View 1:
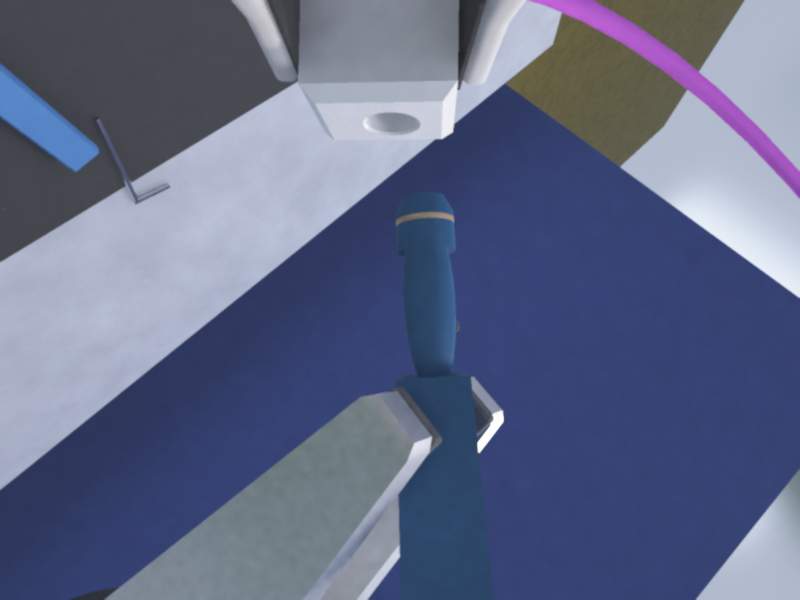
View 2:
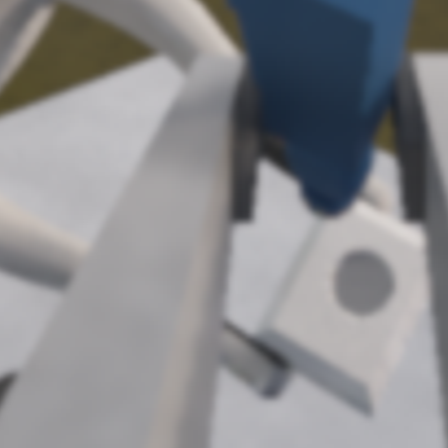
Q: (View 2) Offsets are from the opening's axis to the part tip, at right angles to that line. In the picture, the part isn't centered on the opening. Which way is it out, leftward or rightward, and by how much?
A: Leftward, 4.6 mm
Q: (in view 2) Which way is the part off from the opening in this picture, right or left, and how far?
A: Left, 4.6 mm
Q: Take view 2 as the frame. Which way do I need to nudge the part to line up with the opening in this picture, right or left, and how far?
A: Right, 4.6 mm
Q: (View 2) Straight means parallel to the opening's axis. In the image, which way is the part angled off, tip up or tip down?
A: Tip down
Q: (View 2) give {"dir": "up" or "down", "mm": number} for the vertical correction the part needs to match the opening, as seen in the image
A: {"dir": "down", "mm": 8.9}
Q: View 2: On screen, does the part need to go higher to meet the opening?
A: No
